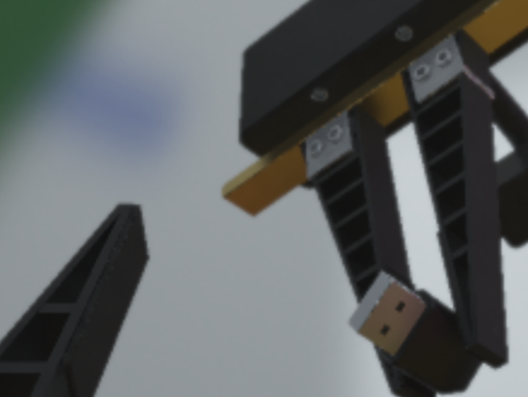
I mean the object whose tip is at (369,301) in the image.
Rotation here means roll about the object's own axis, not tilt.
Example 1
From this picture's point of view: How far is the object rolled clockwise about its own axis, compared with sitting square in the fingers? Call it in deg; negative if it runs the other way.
-32
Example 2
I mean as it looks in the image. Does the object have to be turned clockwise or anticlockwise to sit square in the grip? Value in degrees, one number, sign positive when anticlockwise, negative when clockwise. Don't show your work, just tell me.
-32
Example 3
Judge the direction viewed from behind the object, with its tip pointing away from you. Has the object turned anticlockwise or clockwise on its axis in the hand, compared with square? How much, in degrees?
32° clockwise
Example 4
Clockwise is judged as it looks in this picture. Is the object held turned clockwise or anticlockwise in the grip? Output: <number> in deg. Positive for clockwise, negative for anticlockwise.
-32
